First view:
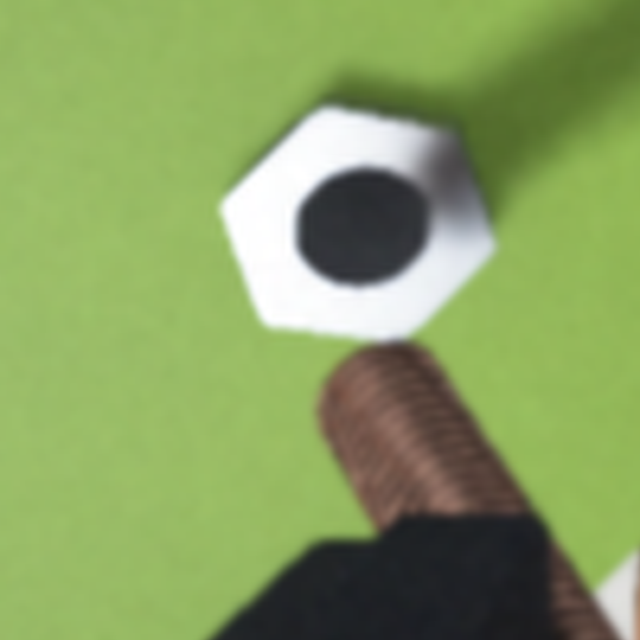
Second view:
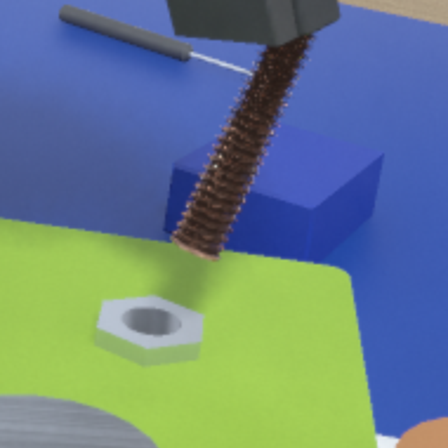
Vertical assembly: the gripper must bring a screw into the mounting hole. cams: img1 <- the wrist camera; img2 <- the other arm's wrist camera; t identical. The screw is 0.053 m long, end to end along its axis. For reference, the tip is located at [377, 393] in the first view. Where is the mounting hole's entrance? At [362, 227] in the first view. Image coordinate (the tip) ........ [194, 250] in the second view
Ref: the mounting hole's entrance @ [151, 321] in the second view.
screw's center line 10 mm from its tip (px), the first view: [430, 480]
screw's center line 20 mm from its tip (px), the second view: [252, 122]
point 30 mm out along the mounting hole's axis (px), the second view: [182, 126]
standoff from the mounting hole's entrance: 12.8 mm
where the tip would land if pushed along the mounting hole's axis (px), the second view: [180, 332]
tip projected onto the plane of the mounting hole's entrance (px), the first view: [389, 291]
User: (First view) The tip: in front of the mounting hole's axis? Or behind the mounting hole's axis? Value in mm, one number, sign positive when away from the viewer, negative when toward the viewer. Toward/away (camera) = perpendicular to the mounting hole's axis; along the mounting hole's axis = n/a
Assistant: +4.5
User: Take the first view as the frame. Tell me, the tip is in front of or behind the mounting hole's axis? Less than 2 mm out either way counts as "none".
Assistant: behind
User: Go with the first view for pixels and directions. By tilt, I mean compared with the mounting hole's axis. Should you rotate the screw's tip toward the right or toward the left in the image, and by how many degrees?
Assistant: Toward the right, 20.1°
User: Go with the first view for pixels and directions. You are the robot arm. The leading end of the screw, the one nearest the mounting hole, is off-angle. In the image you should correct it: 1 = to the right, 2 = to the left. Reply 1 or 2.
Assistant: 1
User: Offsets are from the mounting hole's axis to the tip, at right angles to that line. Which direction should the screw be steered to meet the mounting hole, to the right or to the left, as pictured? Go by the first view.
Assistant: It should be steered to the left.
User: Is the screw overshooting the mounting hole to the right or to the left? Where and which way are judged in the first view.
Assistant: right
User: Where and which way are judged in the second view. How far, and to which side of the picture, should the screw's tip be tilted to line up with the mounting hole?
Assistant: 15.4° to the right
